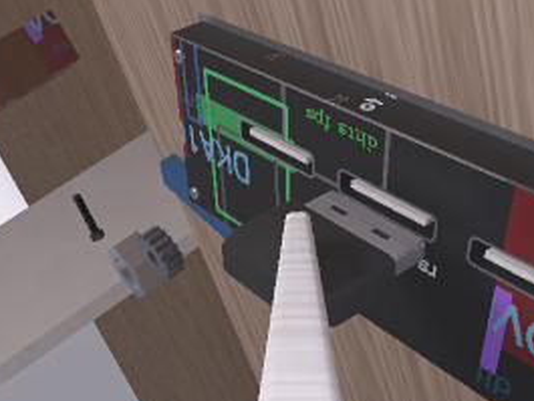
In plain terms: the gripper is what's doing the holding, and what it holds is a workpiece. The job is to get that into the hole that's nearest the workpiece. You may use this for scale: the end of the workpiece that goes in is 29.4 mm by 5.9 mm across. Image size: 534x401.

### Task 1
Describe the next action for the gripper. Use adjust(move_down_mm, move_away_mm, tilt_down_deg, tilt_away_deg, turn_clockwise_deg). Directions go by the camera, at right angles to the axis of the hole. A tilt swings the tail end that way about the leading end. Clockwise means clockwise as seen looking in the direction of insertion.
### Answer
adjust(-2.9, 2.7, 0, 0, 0)
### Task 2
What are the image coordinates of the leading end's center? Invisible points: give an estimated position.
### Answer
[374, 223]
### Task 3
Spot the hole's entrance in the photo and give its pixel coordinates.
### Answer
[384, 204]
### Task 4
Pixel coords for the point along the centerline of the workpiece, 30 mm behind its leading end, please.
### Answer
[275, 279]
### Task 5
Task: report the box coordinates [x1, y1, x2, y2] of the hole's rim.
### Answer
[339, 169, 435, 241]
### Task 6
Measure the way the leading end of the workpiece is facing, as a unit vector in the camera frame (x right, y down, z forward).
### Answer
[0.82, -0.44, 0.38]
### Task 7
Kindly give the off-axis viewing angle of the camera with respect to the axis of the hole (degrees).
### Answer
51.0 degrees
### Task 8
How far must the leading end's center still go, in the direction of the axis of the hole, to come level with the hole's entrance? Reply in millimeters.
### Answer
7.2 mm
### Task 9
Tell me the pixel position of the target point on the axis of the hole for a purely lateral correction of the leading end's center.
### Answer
[362, 216]
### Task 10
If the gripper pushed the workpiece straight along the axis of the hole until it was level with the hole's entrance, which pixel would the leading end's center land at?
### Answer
[396, 211]
